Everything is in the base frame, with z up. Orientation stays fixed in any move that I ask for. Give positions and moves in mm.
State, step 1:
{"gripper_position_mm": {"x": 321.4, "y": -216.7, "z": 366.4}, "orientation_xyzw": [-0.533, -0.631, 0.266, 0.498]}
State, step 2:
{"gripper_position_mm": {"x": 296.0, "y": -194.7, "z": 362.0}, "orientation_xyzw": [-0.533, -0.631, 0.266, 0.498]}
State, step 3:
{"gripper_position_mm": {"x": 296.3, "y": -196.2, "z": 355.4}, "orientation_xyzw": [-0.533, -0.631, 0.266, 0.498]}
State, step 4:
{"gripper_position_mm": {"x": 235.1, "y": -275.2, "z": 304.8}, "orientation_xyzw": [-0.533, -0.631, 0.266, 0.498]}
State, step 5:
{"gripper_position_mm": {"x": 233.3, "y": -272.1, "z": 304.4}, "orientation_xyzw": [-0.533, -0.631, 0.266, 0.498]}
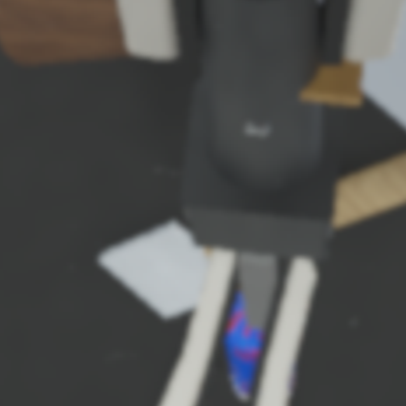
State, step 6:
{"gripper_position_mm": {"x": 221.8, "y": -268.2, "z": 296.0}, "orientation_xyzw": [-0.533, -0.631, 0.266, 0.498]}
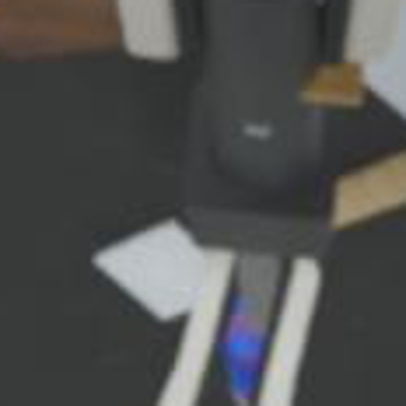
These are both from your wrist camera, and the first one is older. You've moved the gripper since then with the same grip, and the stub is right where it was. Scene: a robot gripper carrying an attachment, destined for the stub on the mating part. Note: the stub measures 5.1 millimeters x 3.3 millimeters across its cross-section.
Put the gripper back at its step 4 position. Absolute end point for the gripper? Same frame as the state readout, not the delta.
{"x": 235.1, "y": -275.2, "z": 304.8}
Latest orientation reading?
[-0.533, -0.631, 0.266, 0.498]
